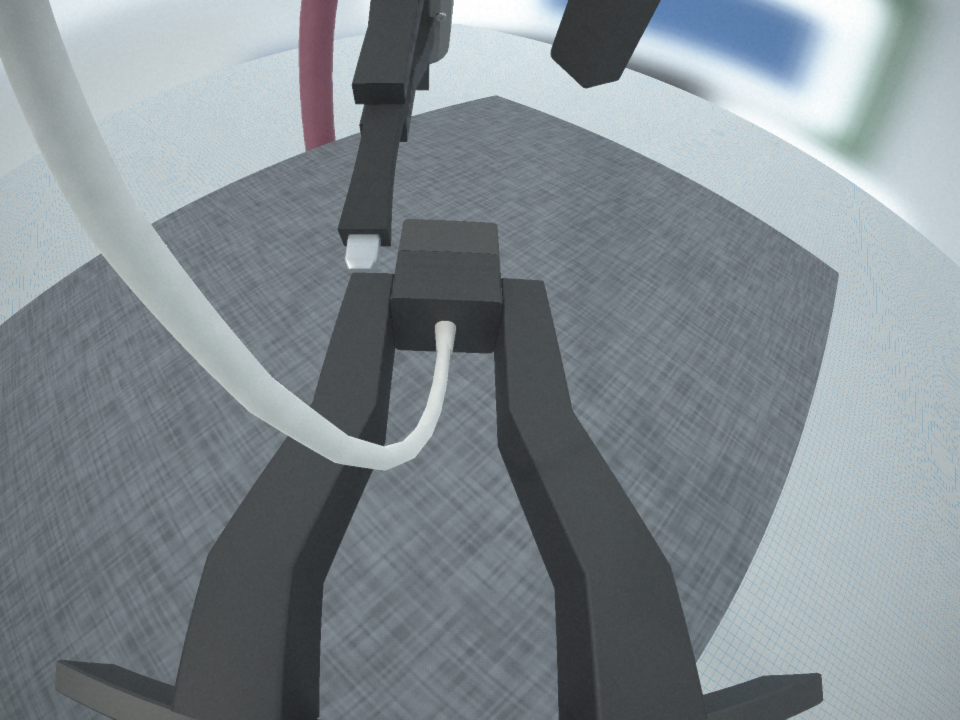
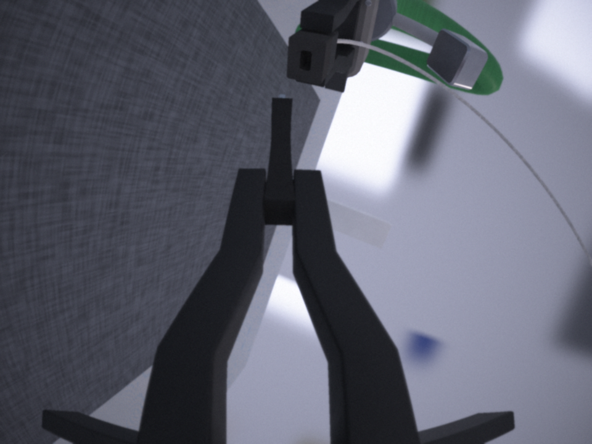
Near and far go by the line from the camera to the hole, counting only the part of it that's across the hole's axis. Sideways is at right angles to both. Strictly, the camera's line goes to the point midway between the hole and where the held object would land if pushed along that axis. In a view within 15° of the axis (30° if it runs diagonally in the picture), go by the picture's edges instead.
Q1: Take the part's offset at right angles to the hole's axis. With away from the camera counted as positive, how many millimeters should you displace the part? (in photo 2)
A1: -24 mm

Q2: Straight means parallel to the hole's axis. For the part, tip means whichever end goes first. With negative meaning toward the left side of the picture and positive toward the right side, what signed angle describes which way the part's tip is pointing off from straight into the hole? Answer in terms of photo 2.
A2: -17.3°
